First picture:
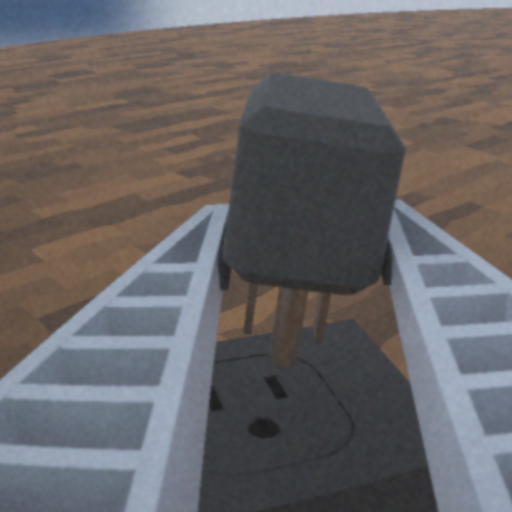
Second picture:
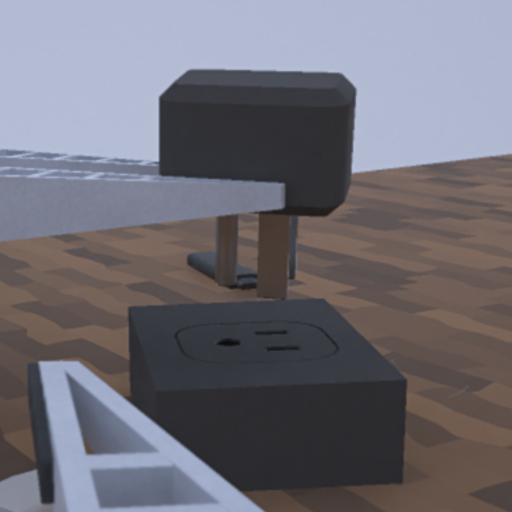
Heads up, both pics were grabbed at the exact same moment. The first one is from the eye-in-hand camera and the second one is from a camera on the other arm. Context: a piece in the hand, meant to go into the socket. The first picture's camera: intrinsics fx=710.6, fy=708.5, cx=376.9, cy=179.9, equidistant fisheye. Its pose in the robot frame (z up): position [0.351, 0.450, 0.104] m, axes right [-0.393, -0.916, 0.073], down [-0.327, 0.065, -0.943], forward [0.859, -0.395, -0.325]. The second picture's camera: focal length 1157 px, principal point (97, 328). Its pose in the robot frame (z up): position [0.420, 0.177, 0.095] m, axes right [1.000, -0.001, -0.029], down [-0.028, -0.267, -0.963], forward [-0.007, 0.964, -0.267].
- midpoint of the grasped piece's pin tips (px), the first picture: (282, 345)
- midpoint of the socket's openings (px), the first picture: (253, 408)
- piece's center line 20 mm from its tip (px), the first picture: (298, 241)
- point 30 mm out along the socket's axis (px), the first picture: (252, 263)
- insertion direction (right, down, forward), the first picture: [-0.07, 0.94, 0.33]
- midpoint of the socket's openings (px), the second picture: (254, 341)
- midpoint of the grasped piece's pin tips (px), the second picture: (252, 285)
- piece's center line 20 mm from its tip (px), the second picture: (255, 196)
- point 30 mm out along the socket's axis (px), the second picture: (255, 207)
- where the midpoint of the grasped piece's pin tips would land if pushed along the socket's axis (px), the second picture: (252, 347)
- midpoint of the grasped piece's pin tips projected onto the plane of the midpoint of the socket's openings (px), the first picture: (282, 407)
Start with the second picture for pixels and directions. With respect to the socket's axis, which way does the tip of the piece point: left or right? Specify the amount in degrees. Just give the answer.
1° left
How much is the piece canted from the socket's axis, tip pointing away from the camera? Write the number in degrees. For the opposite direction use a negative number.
7
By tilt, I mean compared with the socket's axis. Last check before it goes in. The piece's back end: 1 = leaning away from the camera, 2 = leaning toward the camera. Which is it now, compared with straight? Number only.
2
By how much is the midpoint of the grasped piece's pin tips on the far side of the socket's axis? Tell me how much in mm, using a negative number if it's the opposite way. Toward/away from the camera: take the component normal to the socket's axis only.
-5.2
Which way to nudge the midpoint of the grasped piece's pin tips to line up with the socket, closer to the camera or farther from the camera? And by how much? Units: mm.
5.2 mm farther
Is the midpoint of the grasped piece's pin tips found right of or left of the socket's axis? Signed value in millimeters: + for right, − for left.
-0.5
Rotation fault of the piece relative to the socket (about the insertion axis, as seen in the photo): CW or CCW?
CW
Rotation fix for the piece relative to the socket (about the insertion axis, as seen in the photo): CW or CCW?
CCW
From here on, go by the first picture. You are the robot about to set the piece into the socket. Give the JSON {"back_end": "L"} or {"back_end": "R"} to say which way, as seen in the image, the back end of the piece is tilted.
{"back_end": "R"}
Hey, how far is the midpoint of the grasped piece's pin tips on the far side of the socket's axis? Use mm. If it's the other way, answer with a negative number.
0.2
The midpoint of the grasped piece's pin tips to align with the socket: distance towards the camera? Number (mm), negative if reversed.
0.2
